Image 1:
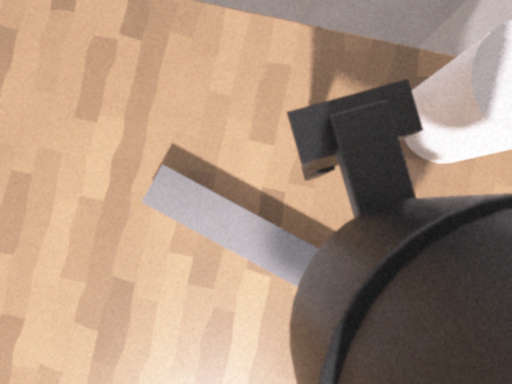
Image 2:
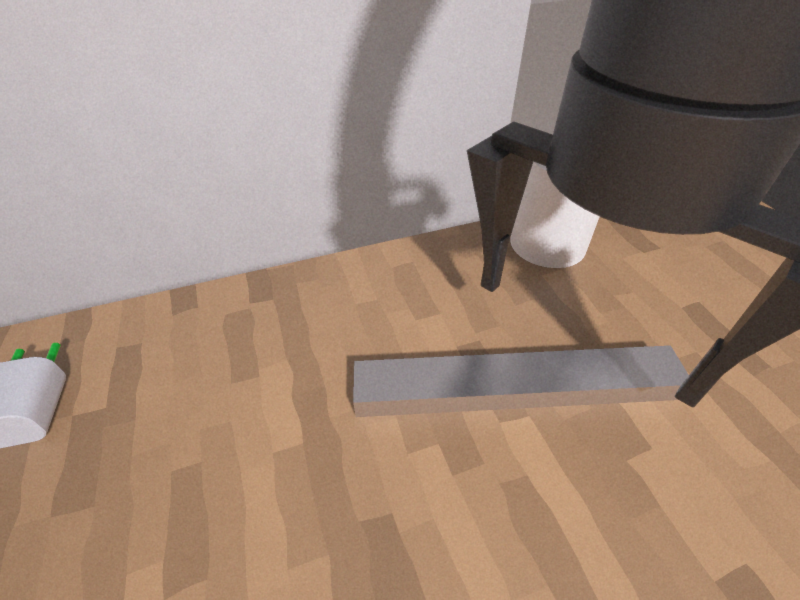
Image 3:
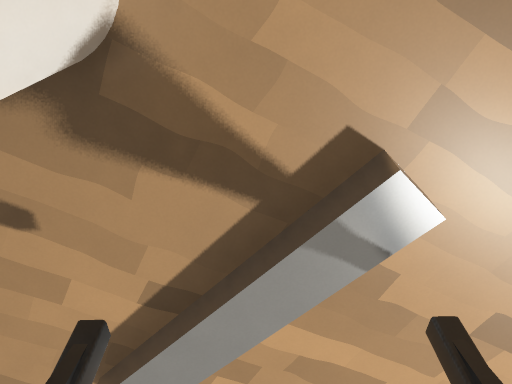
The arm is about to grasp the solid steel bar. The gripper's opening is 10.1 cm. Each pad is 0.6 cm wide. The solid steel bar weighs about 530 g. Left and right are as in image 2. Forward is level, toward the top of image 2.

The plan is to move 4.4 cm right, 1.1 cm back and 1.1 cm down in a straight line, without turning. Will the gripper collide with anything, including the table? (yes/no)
no
